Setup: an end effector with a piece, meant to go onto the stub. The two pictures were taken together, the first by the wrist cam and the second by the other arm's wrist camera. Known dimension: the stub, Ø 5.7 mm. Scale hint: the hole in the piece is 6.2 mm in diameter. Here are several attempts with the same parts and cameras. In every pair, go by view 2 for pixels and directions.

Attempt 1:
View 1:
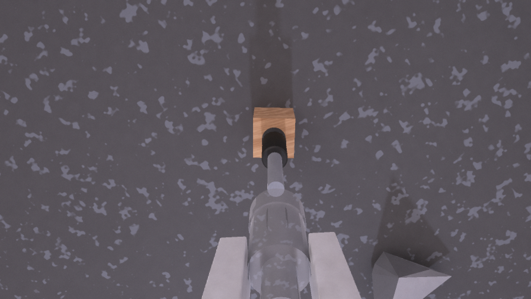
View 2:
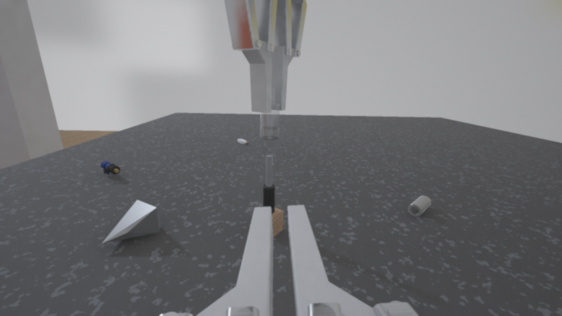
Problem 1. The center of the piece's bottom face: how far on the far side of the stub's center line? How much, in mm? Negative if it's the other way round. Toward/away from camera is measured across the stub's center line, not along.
0

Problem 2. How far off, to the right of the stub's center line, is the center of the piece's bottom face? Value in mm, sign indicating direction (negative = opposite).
0

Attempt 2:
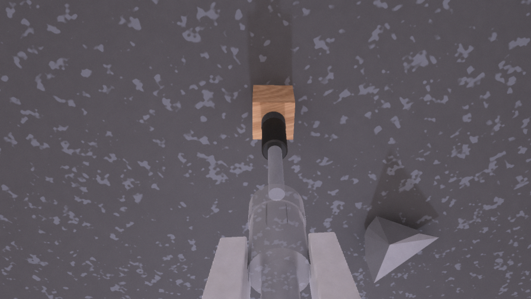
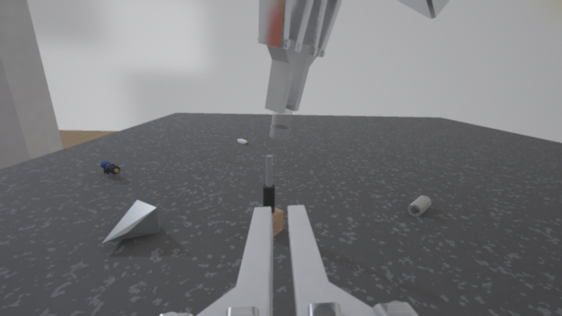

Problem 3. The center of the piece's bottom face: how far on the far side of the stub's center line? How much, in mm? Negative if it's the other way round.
-5

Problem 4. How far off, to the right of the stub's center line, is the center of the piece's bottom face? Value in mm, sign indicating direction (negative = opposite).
8

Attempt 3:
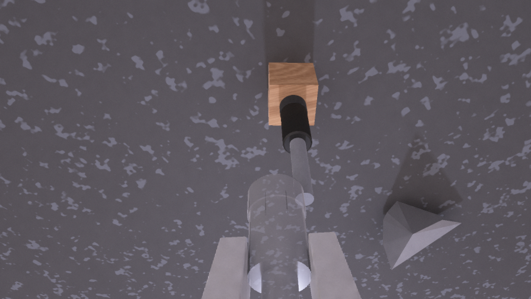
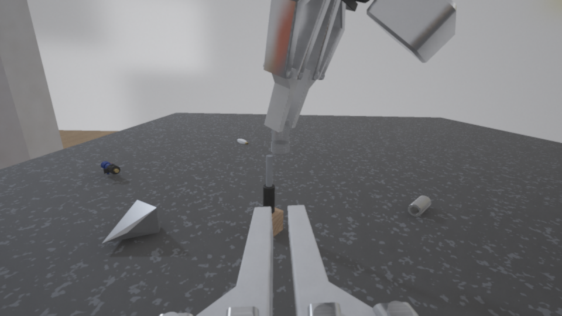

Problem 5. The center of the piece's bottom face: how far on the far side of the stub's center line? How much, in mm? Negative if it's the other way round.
4

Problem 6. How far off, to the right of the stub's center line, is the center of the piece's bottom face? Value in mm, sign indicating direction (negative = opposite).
9

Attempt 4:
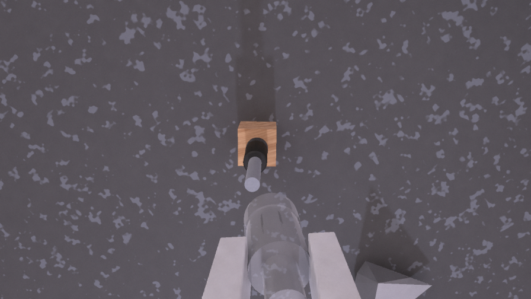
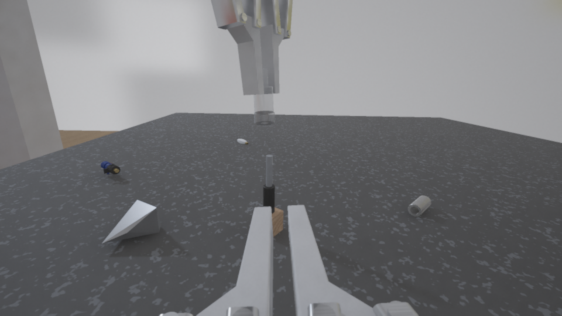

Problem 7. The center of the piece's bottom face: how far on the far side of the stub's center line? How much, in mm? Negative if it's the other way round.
-6

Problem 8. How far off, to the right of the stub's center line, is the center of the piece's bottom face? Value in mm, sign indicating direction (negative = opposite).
-4
